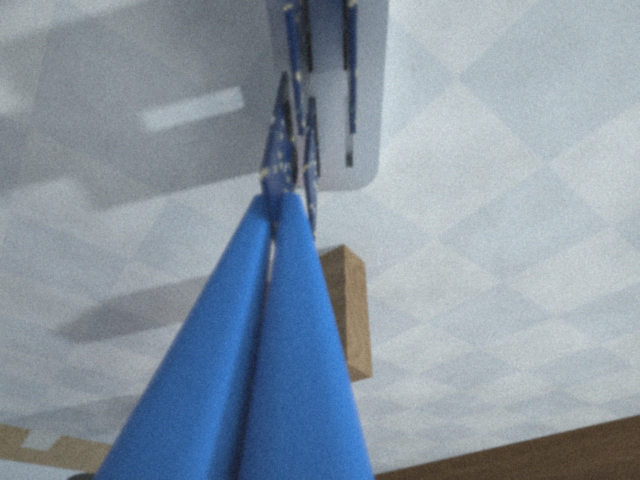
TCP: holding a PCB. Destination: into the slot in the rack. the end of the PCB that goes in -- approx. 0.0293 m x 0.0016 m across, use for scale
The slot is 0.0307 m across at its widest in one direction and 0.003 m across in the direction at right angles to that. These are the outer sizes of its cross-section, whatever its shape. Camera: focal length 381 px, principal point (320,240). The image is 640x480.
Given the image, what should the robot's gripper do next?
Move the PCB 2.0 cm right and 1.8 cm farther from the camera. Then push it straight in.
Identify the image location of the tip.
(290,119)
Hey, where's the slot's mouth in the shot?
(349,134)
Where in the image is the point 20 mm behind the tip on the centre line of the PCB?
(284,158)
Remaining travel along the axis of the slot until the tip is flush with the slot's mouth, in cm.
2.1 cm
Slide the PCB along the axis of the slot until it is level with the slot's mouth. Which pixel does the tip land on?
(295,86)
